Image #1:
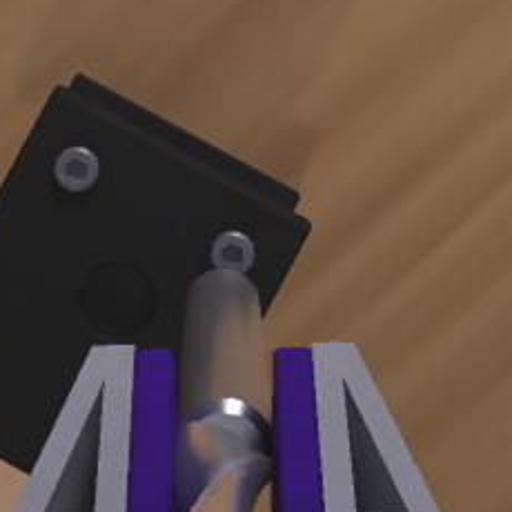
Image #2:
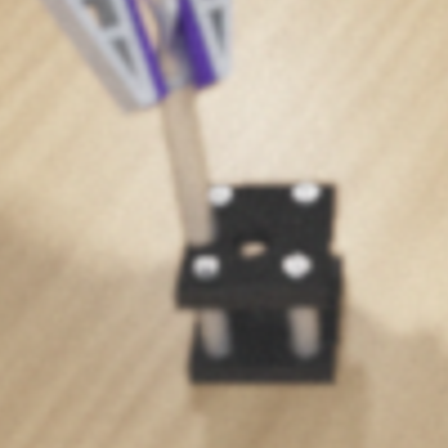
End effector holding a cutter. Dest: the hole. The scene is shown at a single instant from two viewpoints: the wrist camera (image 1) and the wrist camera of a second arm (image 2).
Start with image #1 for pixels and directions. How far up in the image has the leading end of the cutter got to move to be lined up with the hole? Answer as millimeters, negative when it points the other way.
-1.2

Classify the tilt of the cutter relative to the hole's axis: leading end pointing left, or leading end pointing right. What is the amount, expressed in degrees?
0°

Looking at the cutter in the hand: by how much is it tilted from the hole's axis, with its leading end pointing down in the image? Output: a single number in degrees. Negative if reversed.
-3

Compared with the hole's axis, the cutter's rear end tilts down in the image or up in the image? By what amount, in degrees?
Down, 3°

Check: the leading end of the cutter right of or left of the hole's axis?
Right

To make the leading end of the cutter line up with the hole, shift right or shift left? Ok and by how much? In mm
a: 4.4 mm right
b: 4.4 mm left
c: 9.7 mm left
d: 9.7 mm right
c

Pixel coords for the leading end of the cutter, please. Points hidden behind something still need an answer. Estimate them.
[222, 303]

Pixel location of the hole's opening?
[117, 302]

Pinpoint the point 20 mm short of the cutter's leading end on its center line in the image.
[223, 383]

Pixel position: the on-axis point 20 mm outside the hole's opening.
[97, 362]

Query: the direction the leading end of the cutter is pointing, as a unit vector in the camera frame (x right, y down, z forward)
[0.00, -0.05, 1.00]

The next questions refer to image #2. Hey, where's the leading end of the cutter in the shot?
[200, 236]

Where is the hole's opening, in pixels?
[251, 239]

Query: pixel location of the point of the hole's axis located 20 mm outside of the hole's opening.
[239, 149]

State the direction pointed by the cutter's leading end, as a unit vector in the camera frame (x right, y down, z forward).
[0.11, 0.84, 0.54]

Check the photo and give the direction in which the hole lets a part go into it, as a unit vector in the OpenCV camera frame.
[0.08, 0.81, 0.58]

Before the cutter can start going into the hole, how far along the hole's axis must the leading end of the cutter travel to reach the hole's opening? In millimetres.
5.3 mm

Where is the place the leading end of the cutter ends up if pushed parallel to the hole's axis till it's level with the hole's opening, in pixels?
[204, 259]

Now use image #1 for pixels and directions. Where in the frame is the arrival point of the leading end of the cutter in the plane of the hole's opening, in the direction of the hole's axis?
[222, 289]
